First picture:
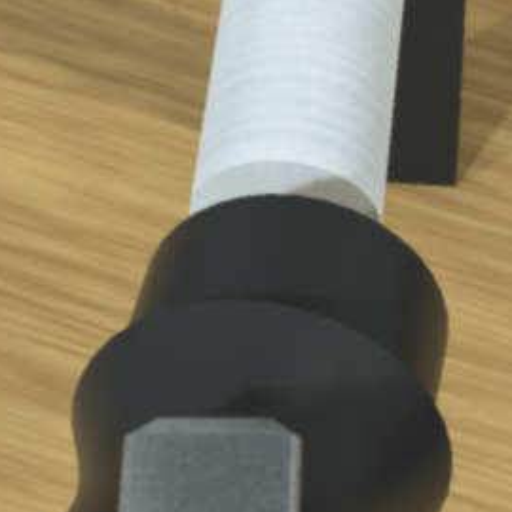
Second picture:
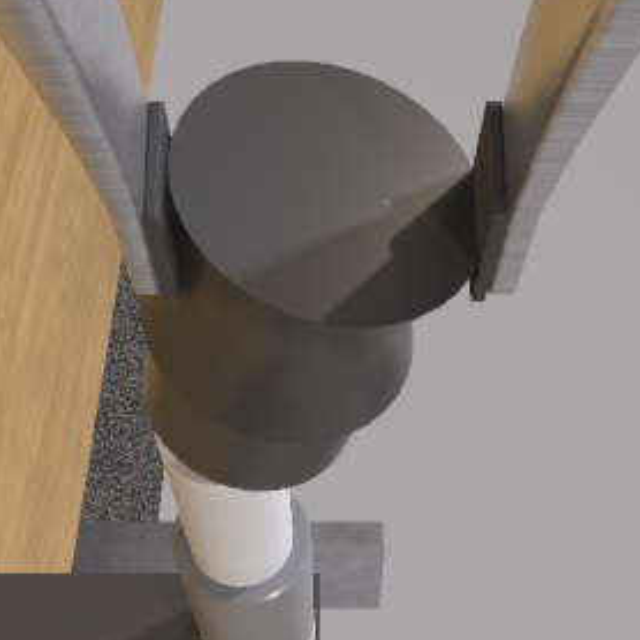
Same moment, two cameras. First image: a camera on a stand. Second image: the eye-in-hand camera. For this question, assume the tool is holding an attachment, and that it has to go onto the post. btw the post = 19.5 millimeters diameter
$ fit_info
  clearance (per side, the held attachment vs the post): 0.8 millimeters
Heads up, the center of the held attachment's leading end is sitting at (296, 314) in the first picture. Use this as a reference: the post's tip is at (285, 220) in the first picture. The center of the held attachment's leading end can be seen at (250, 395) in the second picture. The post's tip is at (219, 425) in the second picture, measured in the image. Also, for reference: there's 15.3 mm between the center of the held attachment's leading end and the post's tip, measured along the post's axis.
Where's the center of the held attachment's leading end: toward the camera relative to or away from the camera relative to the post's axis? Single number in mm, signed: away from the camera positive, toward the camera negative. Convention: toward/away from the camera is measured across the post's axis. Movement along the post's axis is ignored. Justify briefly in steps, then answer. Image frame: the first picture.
The first picture: leading end at (296, 314), post at (285, 220)
The second picture: leading end at (250, 395), post at (219, 425)
Let g be the gap along the axis, d the offset away from the first picture's camera, and s the offset to the right in the first picture
s ≈ 2.2 mm
In the first picture it looks 8.9 mm out along the axis: 0.8 g + 0.59 d = 8.9
In the second picture it looks 4.9 mm across the axis (right is positive): -0.96 d - 0.3 s = 4.9
Solving: g = 15.4 mm, d = -5.8 mm
=> -5.8

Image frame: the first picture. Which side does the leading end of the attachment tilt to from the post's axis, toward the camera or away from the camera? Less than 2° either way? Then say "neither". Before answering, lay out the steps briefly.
Leading end at (296, 314)
10 mm back along its center line: (278, 384)
If it were straight, that would be at (285, 402)
The difference has a component of 14.2 px toward the camera
At about 5.74 px/mm, that's 14.2 / 5.74 = 2.5 mm
Its back end leans asin(2.5 / 10) = 14° that way, so its leading end points away from the camera
=> Away

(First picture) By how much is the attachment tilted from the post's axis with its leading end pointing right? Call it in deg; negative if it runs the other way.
5

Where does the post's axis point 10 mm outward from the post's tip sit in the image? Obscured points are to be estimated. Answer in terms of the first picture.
(275, 300)

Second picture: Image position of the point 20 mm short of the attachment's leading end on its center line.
(282, 313)

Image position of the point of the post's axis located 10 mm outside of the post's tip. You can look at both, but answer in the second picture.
(213, 395)

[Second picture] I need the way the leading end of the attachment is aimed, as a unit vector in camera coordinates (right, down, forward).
[-0.26, 0.40, 0.88]

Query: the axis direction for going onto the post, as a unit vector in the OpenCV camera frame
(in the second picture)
[0.00, 0.35, 0.94]

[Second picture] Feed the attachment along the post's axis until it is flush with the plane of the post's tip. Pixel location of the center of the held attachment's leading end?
(256, 442)

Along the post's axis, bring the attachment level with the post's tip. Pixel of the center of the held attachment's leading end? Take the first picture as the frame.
(311, 188)
